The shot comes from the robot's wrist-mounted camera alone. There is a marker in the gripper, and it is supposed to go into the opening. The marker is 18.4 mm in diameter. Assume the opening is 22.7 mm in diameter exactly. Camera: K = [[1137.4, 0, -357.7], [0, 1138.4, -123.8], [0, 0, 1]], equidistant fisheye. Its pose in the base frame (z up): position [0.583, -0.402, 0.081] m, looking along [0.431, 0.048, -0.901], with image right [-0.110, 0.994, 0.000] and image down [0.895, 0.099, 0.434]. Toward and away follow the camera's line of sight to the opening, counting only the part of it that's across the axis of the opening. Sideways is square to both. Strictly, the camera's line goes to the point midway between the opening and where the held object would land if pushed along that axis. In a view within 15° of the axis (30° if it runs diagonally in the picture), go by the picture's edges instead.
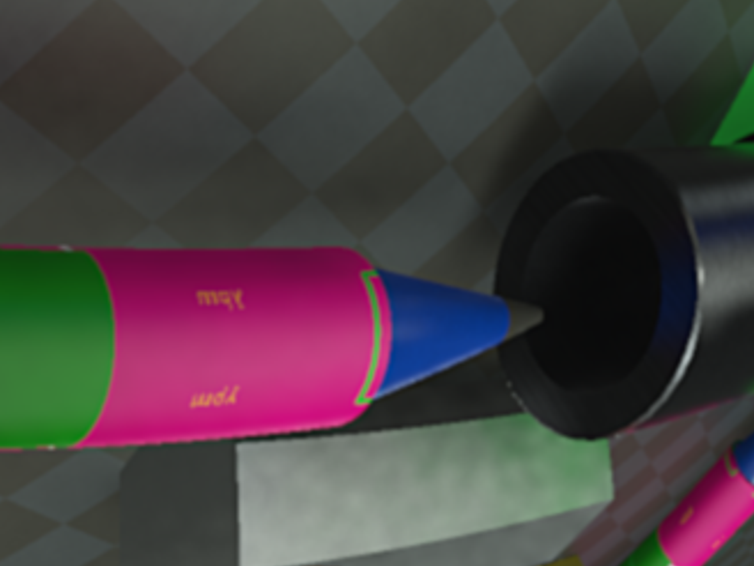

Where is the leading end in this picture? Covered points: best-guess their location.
[537, 315]

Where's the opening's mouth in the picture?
[588, 295]

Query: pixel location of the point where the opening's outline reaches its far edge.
[520, 305]

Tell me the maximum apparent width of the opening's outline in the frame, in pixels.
197

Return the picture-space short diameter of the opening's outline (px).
140

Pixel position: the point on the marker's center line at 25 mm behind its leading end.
[390, 331]

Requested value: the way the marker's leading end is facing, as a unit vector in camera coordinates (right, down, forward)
[0.99, 0.12, 0.06]

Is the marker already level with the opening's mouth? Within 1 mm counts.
No

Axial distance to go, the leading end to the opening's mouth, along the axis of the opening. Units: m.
0.0039 m

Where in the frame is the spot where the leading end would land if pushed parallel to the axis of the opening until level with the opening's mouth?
[556, 312]

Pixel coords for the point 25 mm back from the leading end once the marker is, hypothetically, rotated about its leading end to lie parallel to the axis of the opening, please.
[389, 332]

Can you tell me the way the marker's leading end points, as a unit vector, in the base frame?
[0.03, 1.00, 0.00]

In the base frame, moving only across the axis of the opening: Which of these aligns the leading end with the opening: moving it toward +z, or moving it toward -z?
+z

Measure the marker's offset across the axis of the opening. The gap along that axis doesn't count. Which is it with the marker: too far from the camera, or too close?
Too far from the camera, 5.2 mm.

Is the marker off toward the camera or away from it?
away

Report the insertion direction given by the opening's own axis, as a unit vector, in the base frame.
[0.02, 1.00, 0.00]
